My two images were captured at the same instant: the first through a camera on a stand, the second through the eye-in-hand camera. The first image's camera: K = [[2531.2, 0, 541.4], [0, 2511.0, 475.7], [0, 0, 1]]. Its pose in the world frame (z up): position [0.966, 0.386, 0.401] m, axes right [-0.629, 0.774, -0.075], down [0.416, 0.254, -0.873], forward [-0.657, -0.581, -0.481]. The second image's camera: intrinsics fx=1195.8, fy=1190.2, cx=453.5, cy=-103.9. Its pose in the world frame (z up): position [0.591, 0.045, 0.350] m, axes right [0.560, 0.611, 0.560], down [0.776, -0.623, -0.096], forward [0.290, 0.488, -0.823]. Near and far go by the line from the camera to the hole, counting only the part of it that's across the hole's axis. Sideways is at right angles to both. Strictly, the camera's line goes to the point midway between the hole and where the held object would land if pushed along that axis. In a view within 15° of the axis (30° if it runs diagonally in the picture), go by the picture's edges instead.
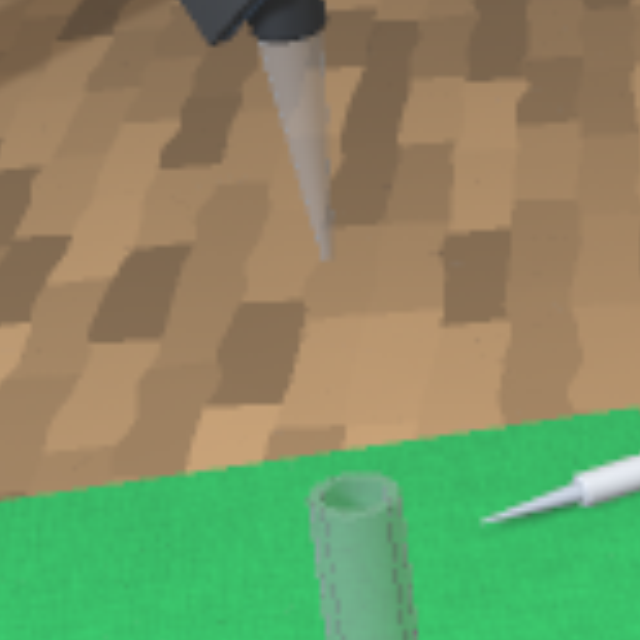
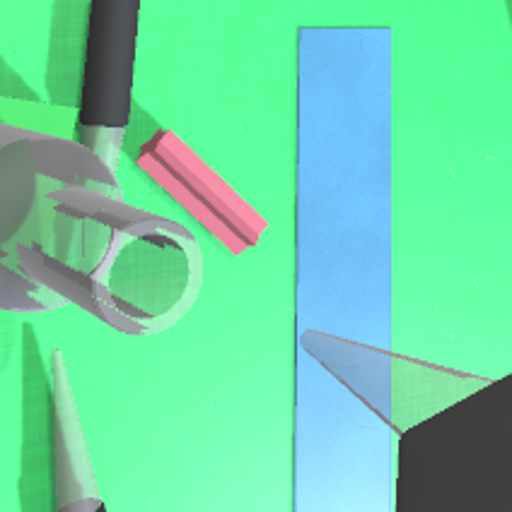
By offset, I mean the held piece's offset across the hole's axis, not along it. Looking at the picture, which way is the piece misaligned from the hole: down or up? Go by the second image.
Up
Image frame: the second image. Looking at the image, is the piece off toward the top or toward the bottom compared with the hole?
It's off toward the top of the image.
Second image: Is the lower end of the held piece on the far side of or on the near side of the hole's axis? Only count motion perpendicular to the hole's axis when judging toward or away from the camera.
far side
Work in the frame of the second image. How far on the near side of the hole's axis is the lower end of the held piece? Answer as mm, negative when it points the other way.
-1
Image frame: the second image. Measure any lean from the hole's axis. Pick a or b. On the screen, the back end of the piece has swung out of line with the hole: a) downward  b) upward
a
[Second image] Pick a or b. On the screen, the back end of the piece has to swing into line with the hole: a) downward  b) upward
b
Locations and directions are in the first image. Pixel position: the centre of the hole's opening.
(354, 494)
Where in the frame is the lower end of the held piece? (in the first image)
(327, 257)
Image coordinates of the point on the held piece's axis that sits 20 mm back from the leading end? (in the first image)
(310, 157)
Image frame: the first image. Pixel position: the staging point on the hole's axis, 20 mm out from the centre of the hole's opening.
(342, 404)
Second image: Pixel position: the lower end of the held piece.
(308, 339)
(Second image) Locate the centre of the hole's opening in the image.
(149, 276)
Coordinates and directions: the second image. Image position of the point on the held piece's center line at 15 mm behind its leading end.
(368, 372)
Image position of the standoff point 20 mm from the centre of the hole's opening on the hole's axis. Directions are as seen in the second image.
(198, 299)
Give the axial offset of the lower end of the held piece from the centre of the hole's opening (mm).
51
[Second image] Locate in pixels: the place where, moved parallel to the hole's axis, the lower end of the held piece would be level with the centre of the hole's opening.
(158, 270)
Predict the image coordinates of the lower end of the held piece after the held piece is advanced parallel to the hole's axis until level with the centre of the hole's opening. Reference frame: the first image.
(358, 496)
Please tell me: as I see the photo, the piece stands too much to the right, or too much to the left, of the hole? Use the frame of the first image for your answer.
Too much to the right
